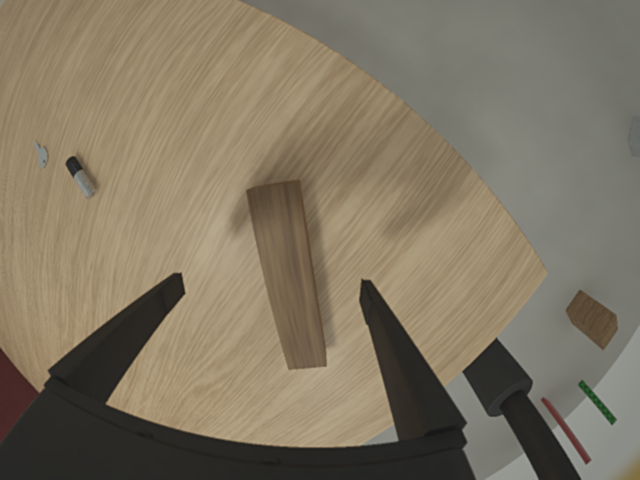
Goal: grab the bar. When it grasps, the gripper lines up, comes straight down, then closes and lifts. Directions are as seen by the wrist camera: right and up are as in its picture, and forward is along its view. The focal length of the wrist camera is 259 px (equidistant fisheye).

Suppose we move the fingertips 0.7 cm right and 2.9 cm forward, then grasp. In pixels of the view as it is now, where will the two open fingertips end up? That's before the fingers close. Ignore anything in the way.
(211, 277) and (363, 282)

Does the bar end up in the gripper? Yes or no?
No

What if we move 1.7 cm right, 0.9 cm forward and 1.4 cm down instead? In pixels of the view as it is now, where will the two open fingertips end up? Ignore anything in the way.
(214, 302) and (382, 307)

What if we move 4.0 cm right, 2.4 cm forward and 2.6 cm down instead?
(254, 316) and (408, 317)
